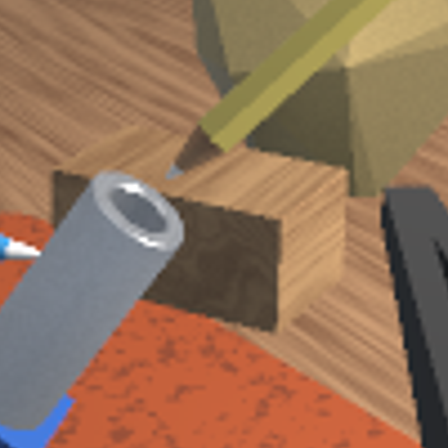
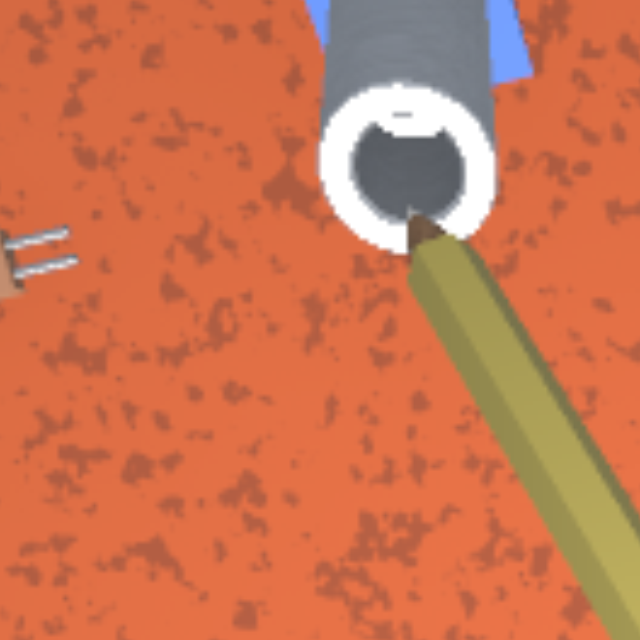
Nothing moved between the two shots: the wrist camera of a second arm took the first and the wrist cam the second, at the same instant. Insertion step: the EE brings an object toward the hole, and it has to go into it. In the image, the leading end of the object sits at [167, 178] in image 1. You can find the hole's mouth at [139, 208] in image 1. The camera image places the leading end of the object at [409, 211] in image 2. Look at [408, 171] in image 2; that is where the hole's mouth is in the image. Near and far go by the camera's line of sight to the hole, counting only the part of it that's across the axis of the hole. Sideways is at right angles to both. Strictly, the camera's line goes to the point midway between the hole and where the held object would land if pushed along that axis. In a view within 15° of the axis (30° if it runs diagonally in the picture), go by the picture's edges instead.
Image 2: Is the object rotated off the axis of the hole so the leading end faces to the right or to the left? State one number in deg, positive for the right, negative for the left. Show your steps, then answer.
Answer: Leading end at [409, 211]
50 mm back along its center line: [580, 499]
If it were straight, that would be at [408, 462]
The difference has a component of 174.4 px to the right
At about 11.07 px/mm, that's 174.4 / 11.07 = 15.8 mm
Its rear end leans asin(15.8 / 50) = 18° that way, so its leading end points to the left
Final answer: -18
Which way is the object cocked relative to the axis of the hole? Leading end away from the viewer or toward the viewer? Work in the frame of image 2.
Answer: toward
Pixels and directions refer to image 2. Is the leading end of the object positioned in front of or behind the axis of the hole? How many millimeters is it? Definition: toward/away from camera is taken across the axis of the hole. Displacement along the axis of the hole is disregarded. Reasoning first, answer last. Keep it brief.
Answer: Image 2: leading end at [409, 211], hole at [408, 171]
Image 1: leading end at [167, 178], hole at [139, 208]
Let g be the gap along the axis, d the offset away from image 2's camera, and s the offset to the right in image 2
s ≈ 0.1 mm
In image 2 it looks 3.9 mm out along the axis: 0.41 g + 0.91 d = 3.9
In image 1 it looks 7.0 mm out along the axis: 0.89 g - 0.15 d + 0.43 s = 7.0
Solving: g = 7.9 mm, d = 0.7 mm
Final answer: behind, 0.7 mm
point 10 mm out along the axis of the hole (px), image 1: [170, 166]
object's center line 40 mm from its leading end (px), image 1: [338, 21]
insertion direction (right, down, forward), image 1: [-0.52, 0.70, 0.49]
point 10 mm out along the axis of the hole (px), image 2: [408, 213]
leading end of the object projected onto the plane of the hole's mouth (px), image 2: [410, 178]
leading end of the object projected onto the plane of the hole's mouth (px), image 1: [143, 210]
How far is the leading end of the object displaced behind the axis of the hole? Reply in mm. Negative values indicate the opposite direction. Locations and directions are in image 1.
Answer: -0.1
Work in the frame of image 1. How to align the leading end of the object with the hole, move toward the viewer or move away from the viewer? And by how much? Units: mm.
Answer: away, 0.1 mm
